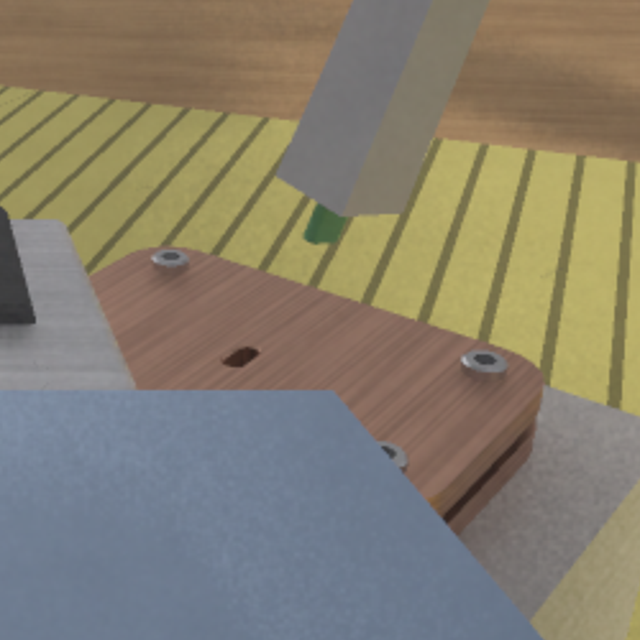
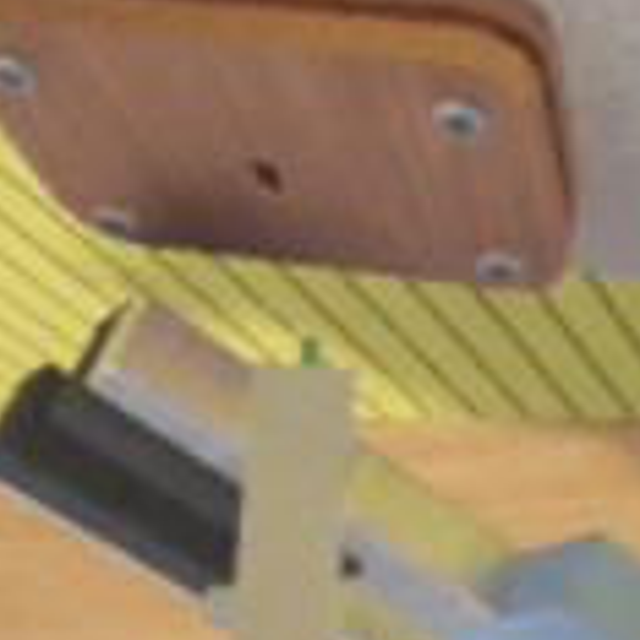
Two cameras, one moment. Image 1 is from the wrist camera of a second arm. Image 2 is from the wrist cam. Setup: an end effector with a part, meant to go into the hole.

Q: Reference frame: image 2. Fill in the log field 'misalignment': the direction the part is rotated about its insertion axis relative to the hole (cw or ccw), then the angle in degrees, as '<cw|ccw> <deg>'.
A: cw 13

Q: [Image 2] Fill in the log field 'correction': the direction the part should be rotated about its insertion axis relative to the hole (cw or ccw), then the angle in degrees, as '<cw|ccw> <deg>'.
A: ccw 13

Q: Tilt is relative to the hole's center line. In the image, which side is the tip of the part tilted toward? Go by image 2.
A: Left

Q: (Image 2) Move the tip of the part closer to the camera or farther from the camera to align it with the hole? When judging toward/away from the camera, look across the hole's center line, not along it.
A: farther

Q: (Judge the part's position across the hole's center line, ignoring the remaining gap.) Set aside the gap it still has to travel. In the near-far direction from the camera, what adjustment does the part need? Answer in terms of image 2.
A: Move it farther from the camera.

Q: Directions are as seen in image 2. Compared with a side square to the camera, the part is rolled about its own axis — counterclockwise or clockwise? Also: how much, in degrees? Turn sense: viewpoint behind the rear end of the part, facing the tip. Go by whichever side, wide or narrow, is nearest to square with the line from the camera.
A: Hard to tell from this view: probably between 8° clockwise and 40° counterclockwise. A closer look or another angle would help.

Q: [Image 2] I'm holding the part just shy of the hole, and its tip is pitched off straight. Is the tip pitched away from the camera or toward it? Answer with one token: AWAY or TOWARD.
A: AWAY

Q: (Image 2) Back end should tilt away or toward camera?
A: away
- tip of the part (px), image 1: x=319, y=239
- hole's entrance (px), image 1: x=241, y=355
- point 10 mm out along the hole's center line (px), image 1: x=247, y=265
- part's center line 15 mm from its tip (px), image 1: x=384, y=87
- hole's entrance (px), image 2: x=268, y=180
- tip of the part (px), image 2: x=309, y=351
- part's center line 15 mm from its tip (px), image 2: x=296, y=508
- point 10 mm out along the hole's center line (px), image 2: x=239, y=286
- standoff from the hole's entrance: 15 mm
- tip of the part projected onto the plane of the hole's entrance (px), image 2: x=350, y=190
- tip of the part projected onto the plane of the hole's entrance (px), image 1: x=305, y=380
